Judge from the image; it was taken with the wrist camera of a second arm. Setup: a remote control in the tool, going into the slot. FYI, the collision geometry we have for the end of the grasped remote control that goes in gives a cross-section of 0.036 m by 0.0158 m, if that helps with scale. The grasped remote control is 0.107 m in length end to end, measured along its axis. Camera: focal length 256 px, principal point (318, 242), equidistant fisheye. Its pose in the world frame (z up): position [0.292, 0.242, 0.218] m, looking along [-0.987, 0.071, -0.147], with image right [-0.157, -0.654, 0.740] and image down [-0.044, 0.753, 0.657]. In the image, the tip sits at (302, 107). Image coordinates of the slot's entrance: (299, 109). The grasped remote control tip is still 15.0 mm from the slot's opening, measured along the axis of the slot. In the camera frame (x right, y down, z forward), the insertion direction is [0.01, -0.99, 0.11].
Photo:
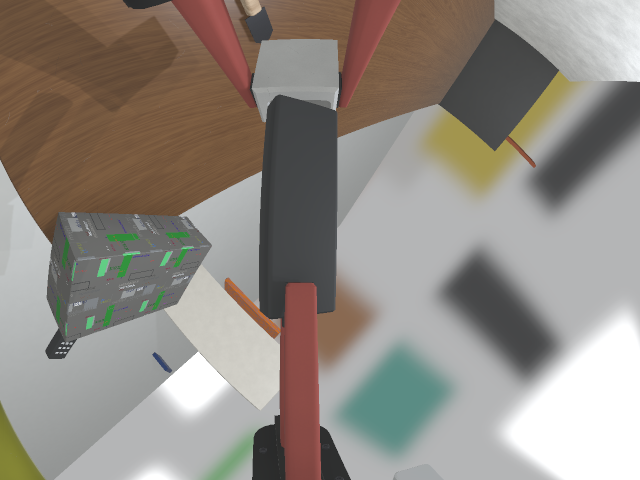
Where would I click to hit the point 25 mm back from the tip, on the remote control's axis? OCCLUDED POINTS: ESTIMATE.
(301, 149)
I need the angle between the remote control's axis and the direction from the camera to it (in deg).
59
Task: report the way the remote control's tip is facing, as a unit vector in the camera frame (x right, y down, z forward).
[0.02, -1.00, 0.01]
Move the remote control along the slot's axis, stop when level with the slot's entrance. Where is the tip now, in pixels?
(303, 87)
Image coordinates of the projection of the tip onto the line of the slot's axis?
(298, 128)
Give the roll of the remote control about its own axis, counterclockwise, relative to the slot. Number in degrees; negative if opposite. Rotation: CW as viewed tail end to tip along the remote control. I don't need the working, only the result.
-29
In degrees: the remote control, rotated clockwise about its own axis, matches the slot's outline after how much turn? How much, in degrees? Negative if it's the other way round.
-29
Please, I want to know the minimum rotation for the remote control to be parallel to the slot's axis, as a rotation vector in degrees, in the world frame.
[1, 4, -4]
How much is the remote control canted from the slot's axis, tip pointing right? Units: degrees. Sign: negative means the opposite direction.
0
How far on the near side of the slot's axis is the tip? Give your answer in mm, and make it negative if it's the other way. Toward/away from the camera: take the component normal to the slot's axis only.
+22
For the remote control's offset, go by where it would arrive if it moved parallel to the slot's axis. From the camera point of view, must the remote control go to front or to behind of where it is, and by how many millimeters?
To behind, 22 mm
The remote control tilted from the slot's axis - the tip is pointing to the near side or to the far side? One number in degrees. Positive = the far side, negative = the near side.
-6
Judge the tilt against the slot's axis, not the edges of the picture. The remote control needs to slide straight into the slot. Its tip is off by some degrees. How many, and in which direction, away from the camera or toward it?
6 degrees, toward the camera.
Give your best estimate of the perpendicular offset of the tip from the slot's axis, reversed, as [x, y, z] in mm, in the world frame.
[-20.6, 5.9, -4.5]
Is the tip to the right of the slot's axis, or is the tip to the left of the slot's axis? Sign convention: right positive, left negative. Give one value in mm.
+2
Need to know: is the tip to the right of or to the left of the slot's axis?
Right
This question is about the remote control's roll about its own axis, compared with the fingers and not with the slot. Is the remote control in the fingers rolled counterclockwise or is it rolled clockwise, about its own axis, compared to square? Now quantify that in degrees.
19° clockwise
